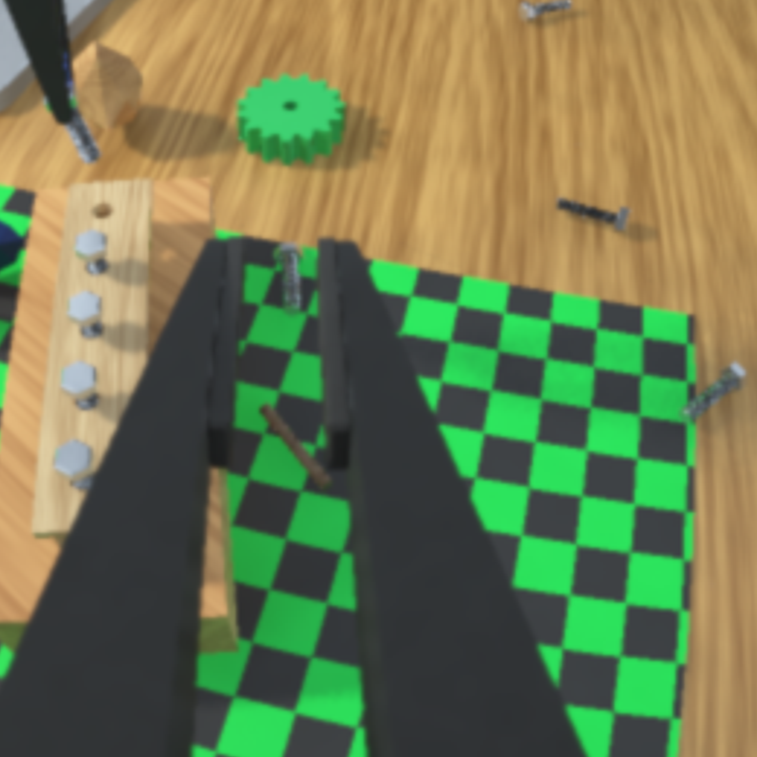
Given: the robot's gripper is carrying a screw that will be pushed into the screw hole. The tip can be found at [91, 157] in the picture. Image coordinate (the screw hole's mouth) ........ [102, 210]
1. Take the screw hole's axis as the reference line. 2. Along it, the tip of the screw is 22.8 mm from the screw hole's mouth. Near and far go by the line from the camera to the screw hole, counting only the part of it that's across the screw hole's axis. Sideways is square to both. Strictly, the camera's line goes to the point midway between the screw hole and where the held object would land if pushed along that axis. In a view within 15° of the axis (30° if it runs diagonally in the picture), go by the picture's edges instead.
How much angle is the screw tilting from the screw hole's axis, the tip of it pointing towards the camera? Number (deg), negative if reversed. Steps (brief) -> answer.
Tip at [91, 157]
10 mm back along its center line: [80, 135]
If it were straight, that would be at [86, 132]
The difference has a component of 1.5 px towards the camera
At about 2.06 px/mm, that's 1.5 / 2.06 = 0.7 mm
Its rear end leans asin(0.7 / 10) = 4° that way, so its tip points away from the camera
Answer: -4

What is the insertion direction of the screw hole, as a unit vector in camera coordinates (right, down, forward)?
[0.00, 0.75, 0.67]

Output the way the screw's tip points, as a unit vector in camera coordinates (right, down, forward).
[0.14, 0.64, 0.75]

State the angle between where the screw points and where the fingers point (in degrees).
10 degrees

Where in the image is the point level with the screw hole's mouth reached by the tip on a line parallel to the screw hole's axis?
[104, 210]
